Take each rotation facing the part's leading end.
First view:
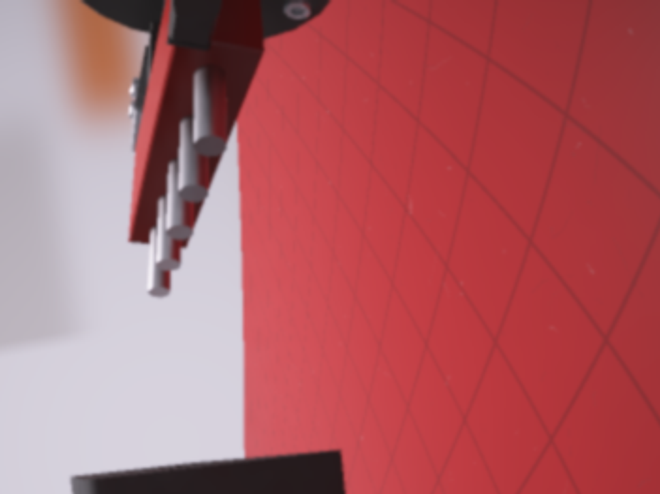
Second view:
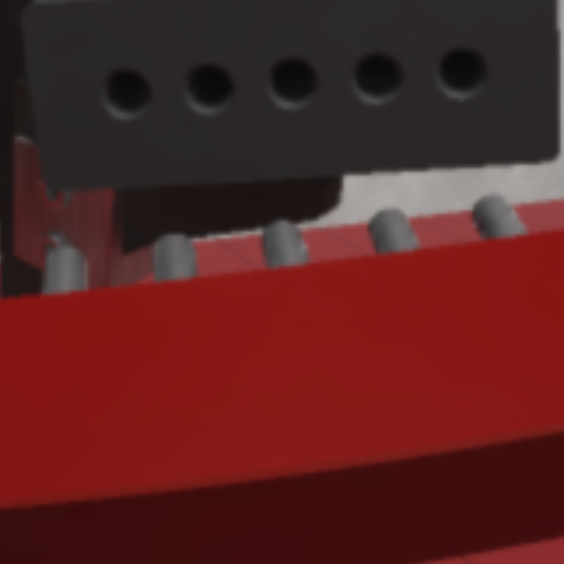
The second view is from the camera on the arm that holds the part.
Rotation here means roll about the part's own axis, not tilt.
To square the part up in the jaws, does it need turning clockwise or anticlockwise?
anticlockwise
